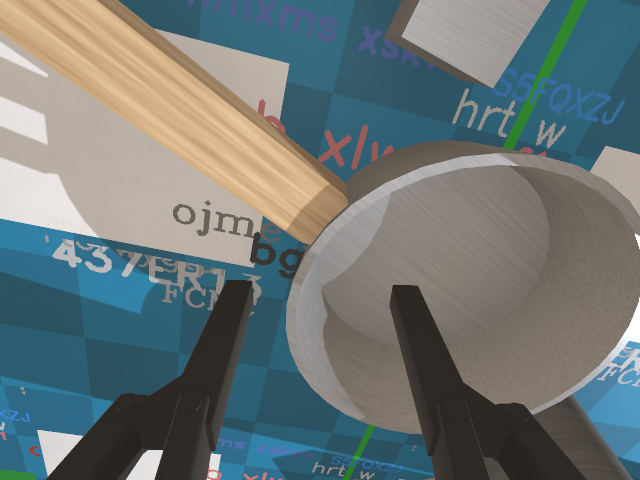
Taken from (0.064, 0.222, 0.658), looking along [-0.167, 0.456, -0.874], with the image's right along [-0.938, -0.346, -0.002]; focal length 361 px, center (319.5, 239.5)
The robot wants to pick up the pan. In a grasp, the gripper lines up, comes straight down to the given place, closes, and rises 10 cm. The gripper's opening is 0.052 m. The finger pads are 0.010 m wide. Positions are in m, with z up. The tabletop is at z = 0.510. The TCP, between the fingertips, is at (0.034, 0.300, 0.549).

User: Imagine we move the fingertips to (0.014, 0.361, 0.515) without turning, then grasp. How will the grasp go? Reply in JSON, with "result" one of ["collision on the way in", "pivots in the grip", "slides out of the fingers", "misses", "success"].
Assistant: {"result": "collision on the way in"}

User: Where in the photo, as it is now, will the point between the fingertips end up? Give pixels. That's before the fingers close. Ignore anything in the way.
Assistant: (317, 349)

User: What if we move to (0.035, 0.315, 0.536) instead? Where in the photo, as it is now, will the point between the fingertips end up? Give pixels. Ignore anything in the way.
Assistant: (307, 299)
